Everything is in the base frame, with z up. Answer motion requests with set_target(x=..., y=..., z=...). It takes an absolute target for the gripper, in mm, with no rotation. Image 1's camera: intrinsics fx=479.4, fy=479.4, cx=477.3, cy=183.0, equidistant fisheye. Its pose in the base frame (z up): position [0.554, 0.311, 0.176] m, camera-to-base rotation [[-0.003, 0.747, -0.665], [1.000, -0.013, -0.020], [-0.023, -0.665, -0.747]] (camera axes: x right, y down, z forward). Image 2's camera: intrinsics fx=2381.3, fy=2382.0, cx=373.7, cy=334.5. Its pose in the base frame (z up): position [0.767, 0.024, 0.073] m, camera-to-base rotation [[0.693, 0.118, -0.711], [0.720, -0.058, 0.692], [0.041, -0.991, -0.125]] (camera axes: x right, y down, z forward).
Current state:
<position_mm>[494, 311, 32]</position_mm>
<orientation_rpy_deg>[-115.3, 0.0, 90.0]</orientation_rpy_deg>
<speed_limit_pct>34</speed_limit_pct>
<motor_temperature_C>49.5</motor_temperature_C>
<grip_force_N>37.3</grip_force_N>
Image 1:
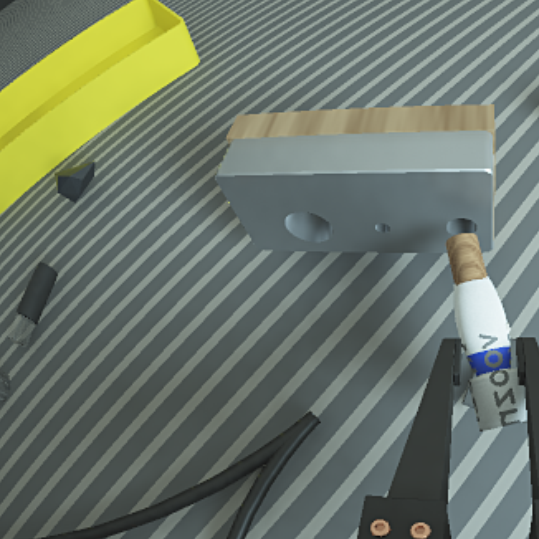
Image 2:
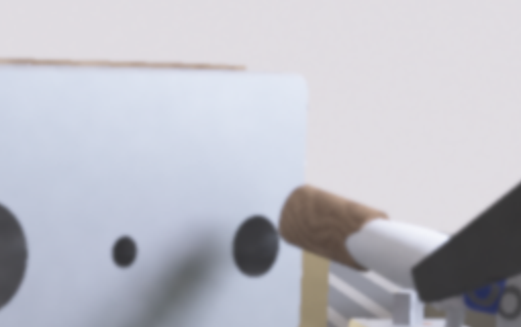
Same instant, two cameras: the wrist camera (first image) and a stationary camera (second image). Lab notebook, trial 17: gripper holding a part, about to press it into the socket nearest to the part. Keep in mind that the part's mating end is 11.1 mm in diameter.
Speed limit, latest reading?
34%

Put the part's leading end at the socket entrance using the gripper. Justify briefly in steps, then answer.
Now at [494, 311, 32]
Move by [-10, 0, -7]
x: 494 - 10 = 484
y: 311 + 0 = 311
z: 32 - 7 = 25
So: set_target(x=484, y=311, z=25)
